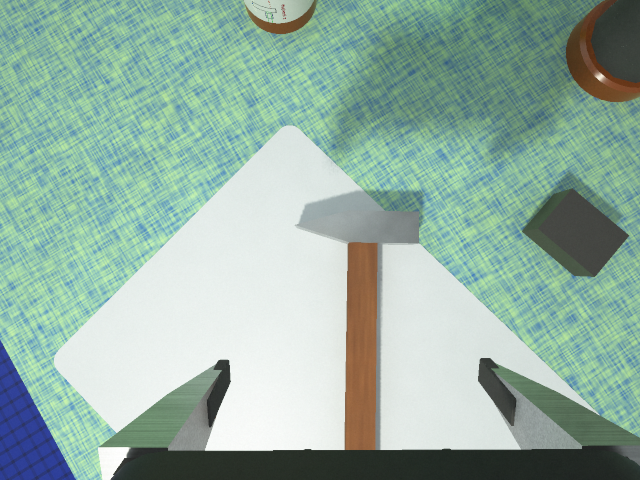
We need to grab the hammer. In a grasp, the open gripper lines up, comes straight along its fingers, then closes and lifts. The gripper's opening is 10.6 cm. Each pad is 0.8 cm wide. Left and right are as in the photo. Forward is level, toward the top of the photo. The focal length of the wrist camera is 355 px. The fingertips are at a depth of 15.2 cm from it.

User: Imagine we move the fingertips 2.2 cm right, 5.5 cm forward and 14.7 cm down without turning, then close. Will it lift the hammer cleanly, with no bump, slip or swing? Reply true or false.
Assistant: true
